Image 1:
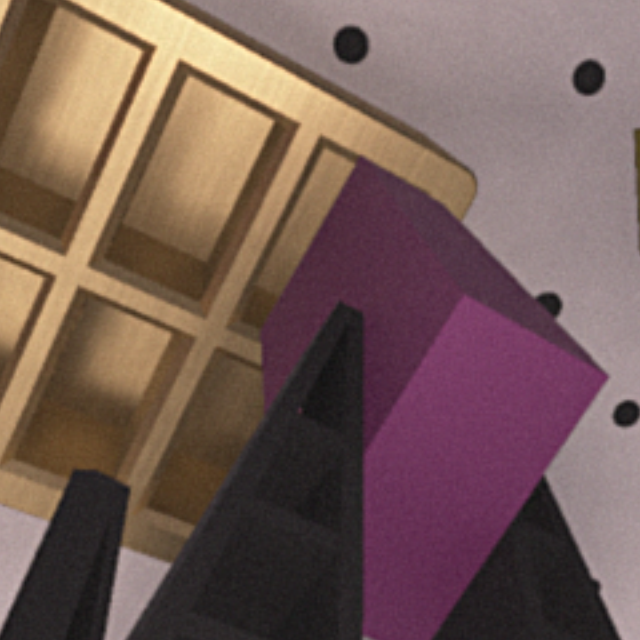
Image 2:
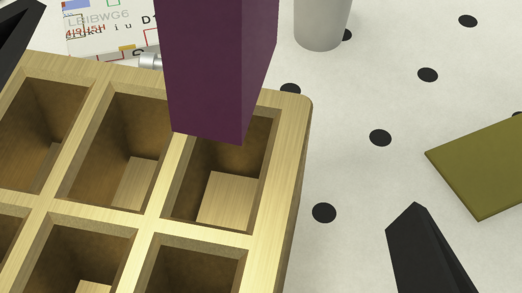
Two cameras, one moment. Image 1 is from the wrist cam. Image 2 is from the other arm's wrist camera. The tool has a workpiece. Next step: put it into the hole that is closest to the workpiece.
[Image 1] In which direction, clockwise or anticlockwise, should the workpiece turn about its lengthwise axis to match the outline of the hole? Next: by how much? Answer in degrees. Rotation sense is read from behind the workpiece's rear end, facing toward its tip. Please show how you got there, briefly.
Across its tip, its midline runs from [302, 352] to [403, 179]
Matched to the hole, that would run from [306, 354] to [399, 177]
So it's rolled about 3° clockwise
=> 3° anticlockwise
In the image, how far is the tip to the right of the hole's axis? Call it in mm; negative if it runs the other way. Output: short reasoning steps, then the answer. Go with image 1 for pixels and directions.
Tip at [351, 268], hole at [326, 261]
Gap along the axis ≈ 22.7 mm
Pushed straight in, it lands at [339, 236]
Its miss has a component of 13.1 px to the right
Scale that way ≈ 5.41 px/mm
Offset = 13.1 / 5.41 = 2.4 mm
=> 2.4
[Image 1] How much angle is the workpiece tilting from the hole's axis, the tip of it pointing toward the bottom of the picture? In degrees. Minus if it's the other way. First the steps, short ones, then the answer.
Tip at [351, 268]
50 mm back along its center line: [394, 377]
If it were straight, that would be at [394, 377]
The difference has a component of 0.0 px toward the bottom of the picture
At about 8.01 px/mm, that's 0.0 / 8.01 = 0.0 mm
Its rear end leans asin(0.0 / 50) = 0° that way
=> 0
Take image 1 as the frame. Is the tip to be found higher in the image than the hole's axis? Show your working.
Tip at [351, 268], hole at [326, 261]
Gap along the axis ≈ 22.7 mm
Pushed straight in, it lands at [339, 236]
Its miss has a component of 24.0 px toward the top of the picture
Scale that way ≈ 5.31 px/mm
Offset = 24.0 / 5.31 = 4.5 mm
=> yes
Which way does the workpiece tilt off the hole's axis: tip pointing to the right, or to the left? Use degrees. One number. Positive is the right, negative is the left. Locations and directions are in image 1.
0
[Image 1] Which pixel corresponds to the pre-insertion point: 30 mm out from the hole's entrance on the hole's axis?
[341, 308]
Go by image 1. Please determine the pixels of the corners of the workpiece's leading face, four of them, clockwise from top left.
[360, 154], [444, 204], [343, 372], [260, 331]
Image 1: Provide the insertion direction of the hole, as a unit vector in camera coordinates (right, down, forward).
[-0.18, -0.38, 0.91]
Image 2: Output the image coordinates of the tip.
[227, 84]
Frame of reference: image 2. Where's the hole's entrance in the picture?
[224, 160]
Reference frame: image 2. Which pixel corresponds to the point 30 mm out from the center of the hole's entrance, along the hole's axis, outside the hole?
[221, 78]
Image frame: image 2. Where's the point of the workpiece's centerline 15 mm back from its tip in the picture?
[226, 36]
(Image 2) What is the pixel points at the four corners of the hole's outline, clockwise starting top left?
[206, 102], [273, 113], [245, 226], [169, 212]
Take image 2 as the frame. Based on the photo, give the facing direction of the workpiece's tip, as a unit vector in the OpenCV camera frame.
[-0.02, 0.60, 0.80]
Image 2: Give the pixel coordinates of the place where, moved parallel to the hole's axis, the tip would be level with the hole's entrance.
[229, 144]
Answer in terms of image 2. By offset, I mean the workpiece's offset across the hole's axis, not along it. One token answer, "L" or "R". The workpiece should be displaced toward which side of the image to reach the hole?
L
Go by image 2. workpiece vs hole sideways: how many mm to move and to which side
1.2 mm, left
